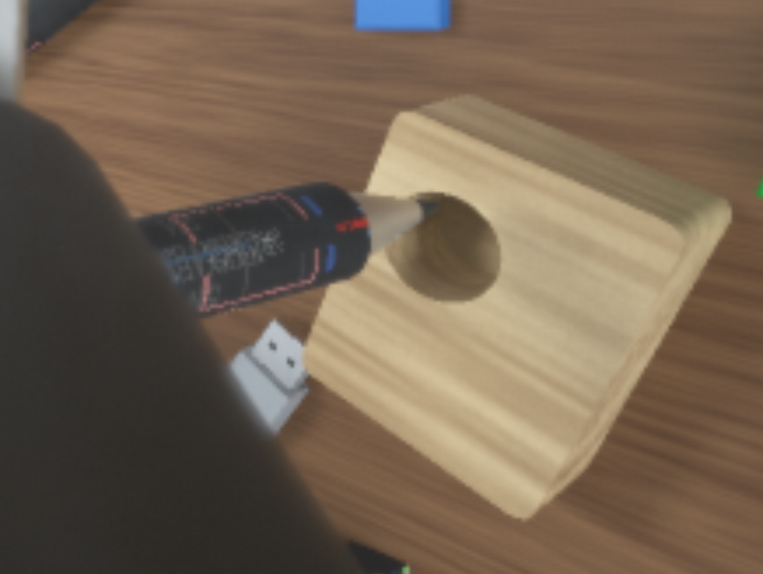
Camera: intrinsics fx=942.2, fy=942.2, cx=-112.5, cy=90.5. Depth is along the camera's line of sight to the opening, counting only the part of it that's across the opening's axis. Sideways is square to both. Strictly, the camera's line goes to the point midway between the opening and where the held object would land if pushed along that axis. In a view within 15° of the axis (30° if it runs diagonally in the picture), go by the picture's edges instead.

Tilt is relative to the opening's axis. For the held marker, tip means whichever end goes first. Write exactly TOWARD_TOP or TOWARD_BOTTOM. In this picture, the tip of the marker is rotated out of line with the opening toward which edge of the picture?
TOWARD_BOTTOM

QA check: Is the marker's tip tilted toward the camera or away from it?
The tip is tilted 6° toward the camera.

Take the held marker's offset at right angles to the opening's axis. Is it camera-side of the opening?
Yes.

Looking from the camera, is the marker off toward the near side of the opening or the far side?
Near side

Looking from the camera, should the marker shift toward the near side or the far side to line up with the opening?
Far side

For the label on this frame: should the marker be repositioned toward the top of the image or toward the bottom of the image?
Bottom

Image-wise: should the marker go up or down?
Down

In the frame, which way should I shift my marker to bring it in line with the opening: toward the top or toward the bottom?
bottom
